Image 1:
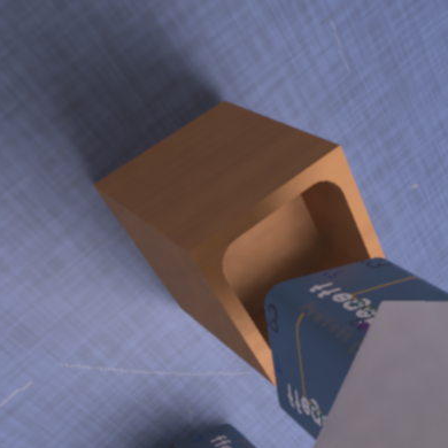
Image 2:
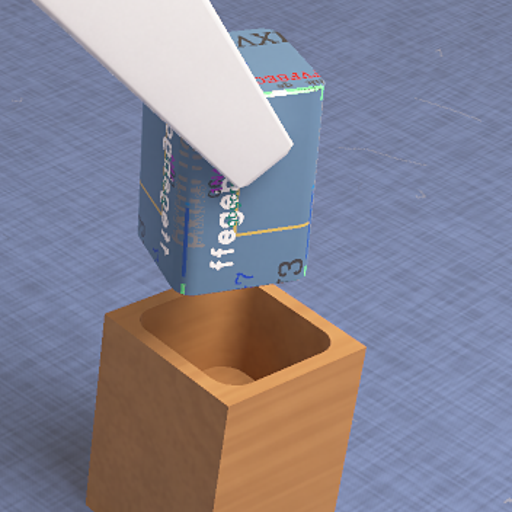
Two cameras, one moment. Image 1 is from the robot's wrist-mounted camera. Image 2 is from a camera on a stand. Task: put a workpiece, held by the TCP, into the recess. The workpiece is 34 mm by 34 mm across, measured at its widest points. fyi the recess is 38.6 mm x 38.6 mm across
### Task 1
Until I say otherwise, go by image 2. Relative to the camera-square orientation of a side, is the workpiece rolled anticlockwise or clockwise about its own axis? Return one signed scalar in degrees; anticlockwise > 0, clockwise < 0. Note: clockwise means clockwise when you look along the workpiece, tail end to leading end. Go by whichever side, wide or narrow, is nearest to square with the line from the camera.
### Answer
22.4
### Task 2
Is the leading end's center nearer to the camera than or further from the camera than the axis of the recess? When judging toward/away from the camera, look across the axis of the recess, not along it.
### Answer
Nearer
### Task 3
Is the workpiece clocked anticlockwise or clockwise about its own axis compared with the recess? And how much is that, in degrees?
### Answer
Clockwise, 21.6 degrees
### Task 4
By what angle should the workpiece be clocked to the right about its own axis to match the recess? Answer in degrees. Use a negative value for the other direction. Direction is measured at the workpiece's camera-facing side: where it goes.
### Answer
21.6
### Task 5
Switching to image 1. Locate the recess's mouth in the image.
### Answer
[306, 273]
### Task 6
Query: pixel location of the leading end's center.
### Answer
[335, 335]
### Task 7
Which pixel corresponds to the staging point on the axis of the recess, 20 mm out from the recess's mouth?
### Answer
[348, 299]
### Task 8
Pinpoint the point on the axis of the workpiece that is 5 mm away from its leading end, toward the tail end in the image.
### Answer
[345, 343]
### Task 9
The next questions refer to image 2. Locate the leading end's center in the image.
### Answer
[220, 253]
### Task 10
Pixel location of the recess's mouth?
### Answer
[235, 330]
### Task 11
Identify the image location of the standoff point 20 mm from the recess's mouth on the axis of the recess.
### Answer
[244, 263]
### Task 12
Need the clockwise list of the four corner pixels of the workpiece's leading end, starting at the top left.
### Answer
[134, 228], [259, 211], [310, 278], [178, 298]
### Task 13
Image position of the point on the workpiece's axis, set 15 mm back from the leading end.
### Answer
[224, 199]
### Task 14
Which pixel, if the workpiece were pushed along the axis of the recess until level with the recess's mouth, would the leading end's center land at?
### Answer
[208, 343]
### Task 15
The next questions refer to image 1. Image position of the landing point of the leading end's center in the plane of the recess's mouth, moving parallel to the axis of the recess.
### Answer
[278, 297]
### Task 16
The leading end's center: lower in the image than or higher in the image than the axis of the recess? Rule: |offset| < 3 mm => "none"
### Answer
Lower
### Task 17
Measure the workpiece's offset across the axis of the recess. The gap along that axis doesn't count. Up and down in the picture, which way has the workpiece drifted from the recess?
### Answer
Down
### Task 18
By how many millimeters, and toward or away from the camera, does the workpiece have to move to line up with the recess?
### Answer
3.4 mm away from the camera.
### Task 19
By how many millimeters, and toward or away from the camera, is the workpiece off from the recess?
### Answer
3.4 mm toward the camera.
